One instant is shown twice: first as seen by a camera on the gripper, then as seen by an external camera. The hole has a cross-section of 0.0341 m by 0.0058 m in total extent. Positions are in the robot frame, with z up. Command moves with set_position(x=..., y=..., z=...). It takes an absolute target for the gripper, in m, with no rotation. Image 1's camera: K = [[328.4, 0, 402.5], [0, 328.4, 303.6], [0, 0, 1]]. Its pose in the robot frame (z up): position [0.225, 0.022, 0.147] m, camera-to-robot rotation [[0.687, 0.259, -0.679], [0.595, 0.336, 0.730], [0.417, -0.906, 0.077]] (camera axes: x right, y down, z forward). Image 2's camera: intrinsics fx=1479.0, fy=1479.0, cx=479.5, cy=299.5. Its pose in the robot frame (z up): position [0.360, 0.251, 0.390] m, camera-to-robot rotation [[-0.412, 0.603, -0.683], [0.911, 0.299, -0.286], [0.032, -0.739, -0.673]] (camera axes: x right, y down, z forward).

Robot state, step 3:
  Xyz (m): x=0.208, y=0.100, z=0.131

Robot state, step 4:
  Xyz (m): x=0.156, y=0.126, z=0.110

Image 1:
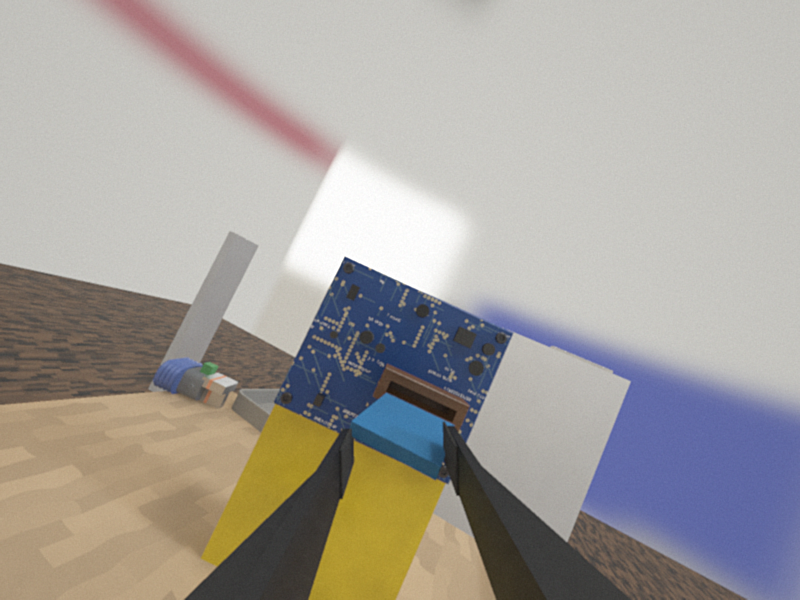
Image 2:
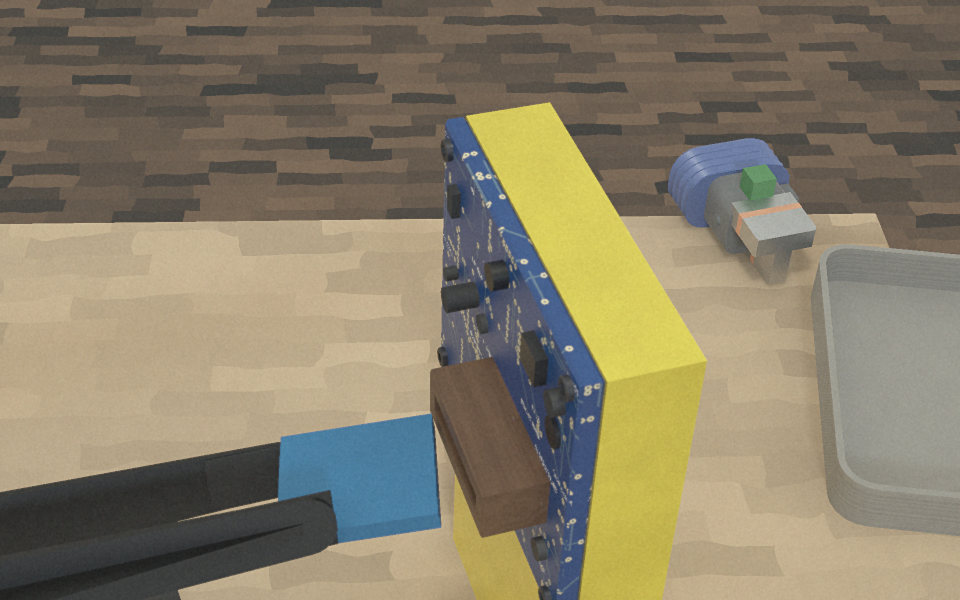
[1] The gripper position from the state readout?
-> x=0.156, y=0.126, z=0.110
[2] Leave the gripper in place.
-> set_position(x=0.156, y=0.126, z=0.110)
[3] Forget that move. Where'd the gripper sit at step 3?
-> x=0.208, y=0.100, z=0.131
